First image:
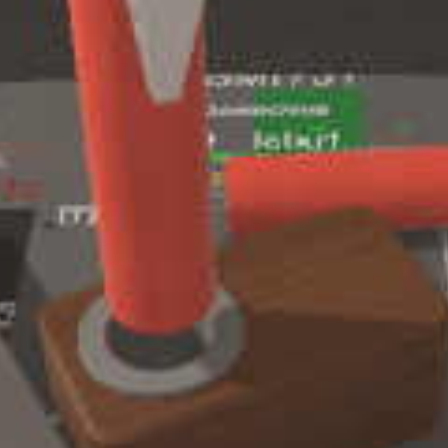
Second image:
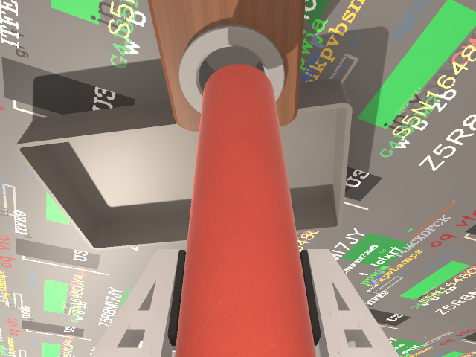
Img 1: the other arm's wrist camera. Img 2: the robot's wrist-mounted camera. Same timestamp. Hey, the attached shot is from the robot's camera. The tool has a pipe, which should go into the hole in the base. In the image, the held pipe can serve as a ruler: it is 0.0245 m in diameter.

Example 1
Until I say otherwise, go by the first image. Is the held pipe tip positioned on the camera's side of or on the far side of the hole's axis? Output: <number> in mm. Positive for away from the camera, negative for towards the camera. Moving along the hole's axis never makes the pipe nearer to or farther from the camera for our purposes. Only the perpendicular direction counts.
-2.3
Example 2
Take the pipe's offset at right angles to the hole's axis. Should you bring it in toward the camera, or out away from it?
Out away from it
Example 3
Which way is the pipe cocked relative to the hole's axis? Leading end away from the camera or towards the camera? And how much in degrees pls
away, 1 degree
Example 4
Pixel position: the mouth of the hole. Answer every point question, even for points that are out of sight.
(161, 329)
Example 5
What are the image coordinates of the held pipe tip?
(162, 295)
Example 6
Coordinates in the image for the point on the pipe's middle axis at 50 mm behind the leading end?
(144, 110)
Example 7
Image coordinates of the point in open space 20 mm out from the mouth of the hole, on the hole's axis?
(153, 264)
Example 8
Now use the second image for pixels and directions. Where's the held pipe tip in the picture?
(238, 97)
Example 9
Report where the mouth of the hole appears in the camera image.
(231, 80)
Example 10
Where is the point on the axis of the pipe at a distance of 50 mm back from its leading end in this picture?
(241, 207)
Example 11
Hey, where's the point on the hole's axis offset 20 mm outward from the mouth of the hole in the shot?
(231, 110)
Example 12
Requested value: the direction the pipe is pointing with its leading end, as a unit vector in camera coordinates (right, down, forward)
[-0.01, -0.70, 0.71]
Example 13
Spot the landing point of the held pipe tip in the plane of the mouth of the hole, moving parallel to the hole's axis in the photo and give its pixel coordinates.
(238, 78)
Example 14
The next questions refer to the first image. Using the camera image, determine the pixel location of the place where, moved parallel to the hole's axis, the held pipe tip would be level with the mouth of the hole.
(166, 335)
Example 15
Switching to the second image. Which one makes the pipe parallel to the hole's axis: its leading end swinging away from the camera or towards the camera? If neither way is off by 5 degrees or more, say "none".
none
